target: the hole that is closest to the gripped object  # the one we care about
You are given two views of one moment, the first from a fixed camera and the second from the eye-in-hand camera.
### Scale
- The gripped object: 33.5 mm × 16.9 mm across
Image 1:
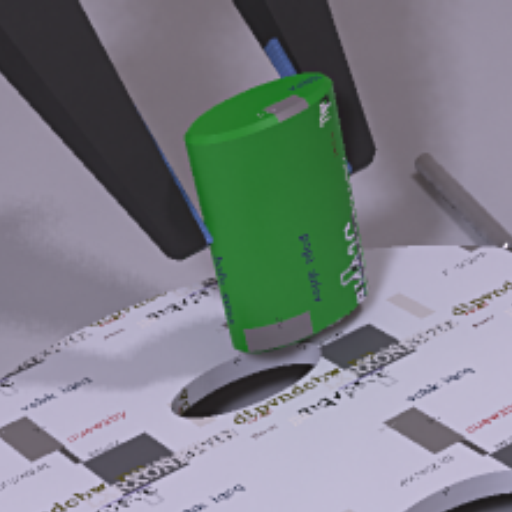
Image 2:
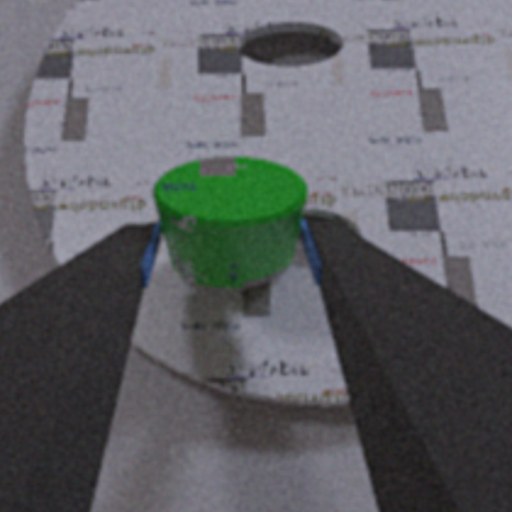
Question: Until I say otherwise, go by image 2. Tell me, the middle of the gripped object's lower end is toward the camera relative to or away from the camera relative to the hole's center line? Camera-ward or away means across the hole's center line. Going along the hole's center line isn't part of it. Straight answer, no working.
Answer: toward
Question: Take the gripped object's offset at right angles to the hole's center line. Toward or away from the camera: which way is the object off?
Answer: Toward the camera
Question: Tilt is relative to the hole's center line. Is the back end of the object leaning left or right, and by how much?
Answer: Right, 3°
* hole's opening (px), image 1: (247, 379)
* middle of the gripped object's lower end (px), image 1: (302, 319)
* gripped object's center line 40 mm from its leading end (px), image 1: (265, 142)
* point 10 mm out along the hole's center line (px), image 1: (239, 336)
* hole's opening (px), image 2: (300, 237)
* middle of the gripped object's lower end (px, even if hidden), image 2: (231, 259)
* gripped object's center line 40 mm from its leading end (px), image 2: (230, 203)
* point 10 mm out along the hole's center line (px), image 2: (301, 223)
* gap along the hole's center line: 2.6 mm
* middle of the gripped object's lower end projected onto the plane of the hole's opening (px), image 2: (231, 262)
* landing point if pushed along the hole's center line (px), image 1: (304, 330)
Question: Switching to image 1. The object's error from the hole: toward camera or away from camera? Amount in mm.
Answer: Away from camera, 16.0 mm.
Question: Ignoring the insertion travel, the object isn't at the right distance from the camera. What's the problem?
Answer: It's too far from the camera.
